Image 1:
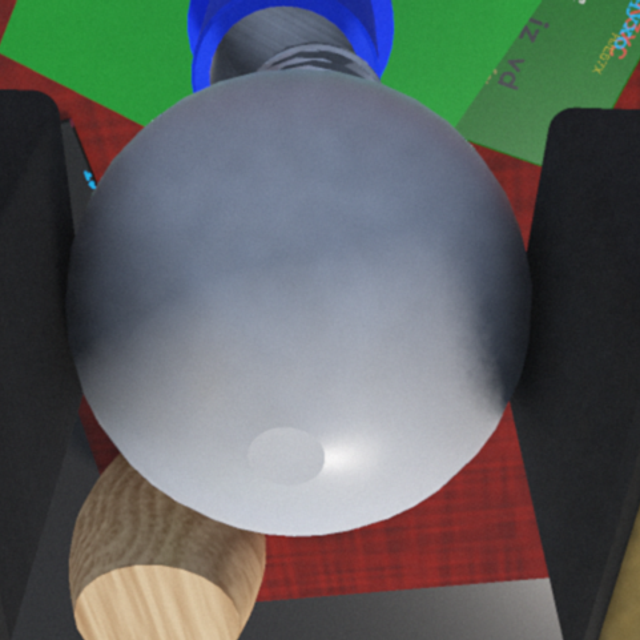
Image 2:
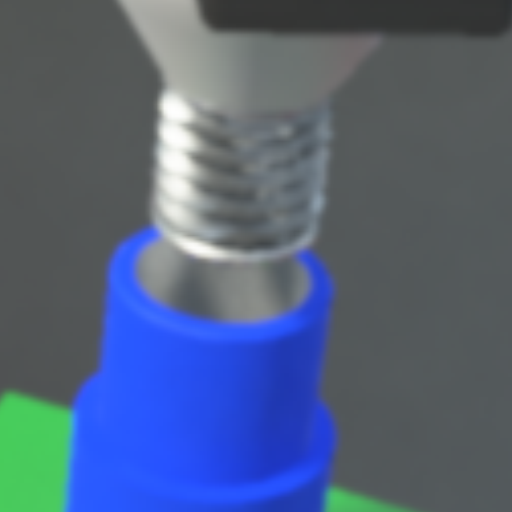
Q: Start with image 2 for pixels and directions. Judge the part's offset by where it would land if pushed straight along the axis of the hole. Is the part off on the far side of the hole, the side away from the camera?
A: No

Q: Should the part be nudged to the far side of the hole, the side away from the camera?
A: Yes

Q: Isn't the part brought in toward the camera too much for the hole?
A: Yes
